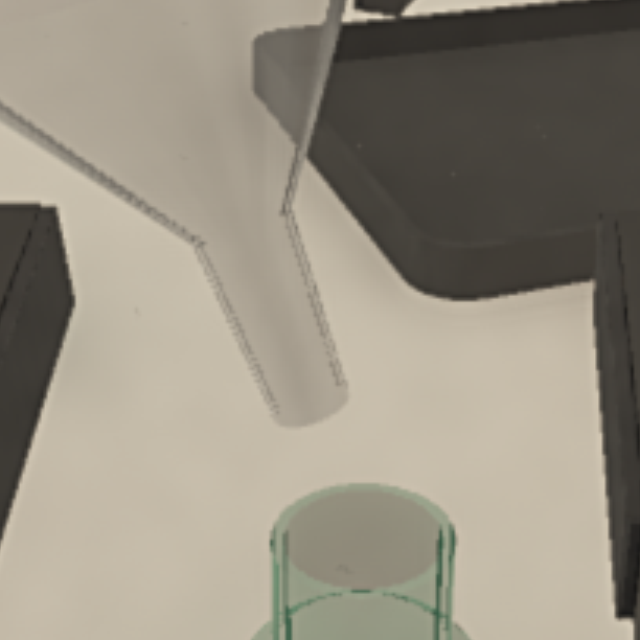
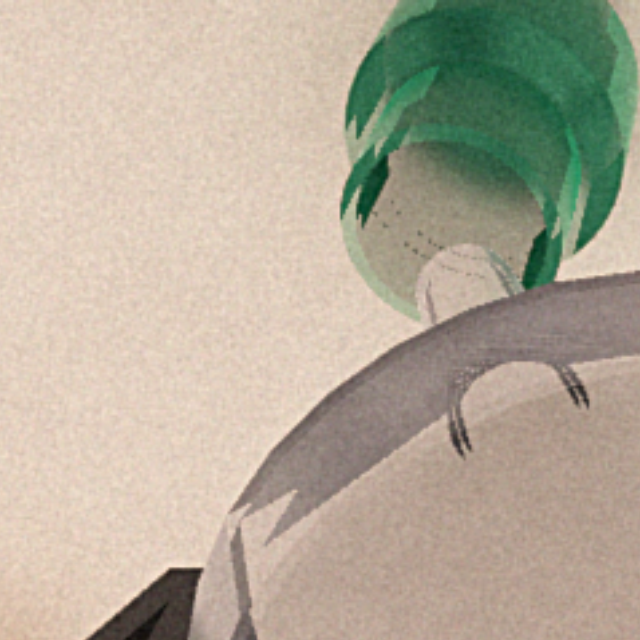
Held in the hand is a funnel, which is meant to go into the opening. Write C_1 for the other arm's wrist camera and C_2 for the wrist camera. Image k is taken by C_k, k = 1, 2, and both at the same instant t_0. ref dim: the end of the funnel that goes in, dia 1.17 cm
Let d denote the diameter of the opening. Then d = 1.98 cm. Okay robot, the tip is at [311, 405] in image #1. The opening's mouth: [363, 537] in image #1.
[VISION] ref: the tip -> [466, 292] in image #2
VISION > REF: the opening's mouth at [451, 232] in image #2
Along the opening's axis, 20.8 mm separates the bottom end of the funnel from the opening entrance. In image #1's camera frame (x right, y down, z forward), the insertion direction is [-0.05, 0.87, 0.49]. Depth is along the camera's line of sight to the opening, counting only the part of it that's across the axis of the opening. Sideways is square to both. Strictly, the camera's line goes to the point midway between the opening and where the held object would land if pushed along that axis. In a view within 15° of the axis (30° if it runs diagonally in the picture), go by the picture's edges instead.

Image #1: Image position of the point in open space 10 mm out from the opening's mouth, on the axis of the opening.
[364, 471]
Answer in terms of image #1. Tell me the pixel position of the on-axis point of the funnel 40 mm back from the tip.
[187, 87]
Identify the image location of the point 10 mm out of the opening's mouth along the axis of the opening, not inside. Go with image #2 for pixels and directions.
[434, 276]
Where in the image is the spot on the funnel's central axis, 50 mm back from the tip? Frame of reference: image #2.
[597, 599]
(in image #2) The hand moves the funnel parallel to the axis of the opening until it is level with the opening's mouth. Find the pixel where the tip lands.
[499, 198]
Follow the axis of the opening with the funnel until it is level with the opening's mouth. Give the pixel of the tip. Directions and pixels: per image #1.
[312, 548]
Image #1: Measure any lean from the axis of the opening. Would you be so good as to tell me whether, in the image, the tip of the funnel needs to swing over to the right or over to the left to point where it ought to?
It needs to swing 19° over to the left.
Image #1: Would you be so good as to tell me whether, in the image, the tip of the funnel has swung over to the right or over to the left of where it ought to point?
It has swung 19° over to the right.
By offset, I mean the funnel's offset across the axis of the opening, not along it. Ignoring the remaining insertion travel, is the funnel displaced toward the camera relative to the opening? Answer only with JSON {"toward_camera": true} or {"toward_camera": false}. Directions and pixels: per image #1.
{"toward_camera": true}
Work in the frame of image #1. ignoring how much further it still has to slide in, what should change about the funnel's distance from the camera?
make it farther
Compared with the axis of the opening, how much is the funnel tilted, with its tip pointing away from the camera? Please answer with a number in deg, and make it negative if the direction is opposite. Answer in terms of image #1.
-6
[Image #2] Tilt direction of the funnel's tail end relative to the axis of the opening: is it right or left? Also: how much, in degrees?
right, 18°
